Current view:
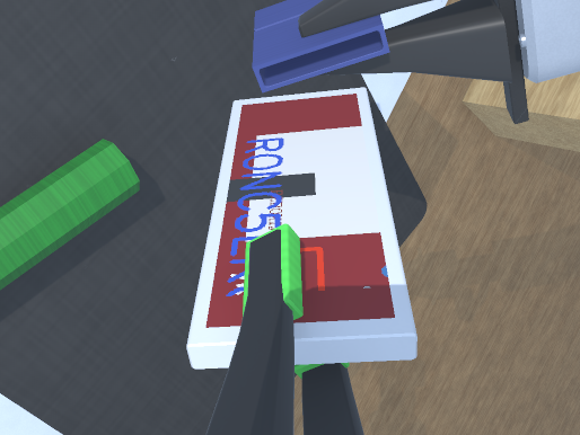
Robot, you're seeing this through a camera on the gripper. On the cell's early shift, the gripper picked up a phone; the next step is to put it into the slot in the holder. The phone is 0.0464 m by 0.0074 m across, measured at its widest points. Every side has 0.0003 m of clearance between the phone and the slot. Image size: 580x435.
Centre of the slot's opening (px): [320, 59]
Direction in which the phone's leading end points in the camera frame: [0.08, -0.58, 0.81]

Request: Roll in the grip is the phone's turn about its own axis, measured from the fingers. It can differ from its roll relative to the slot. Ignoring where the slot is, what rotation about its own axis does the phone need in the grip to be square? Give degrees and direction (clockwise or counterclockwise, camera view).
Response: 27° counterclockwise

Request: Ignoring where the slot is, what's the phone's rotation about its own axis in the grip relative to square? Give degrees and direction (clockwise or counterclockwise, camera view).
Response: 27° clockwise
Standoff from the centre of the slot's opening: 29.1 mm
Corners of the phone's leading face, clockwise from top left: [234, 101], [365, 87], [365, 105], [236, 118]

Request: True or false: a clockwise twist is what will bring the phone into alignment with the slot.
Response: False

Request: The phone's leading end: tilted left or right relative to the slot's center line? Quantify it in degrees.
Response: Right, 1°

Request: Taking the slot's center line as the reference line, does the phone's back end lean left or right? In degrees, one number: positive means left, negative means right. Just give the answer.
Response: 1

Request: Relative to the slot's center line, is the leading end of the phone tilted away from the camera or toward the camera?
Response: Away

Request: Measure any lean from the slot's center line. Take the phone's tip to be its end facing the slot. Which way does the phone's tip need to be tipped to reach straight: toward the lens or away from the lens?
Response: Toward the lens, by 6°.
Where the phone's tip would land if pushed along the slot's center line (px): [297, 64]

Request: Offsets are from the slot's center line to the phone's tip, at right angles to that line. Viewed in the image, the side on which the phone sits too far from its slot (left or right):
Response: Left
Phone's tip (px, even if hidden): [299, 103]
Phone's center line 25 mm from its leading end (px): [299, 135]

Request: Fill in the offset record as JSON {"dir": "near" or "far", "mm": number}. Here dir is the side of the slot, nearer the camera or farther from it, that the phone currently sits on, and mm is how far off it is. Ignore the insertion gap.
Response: {"dir": "far", "mm": 0.9}

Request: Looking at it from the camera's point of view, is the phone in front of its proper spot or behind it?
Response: behind
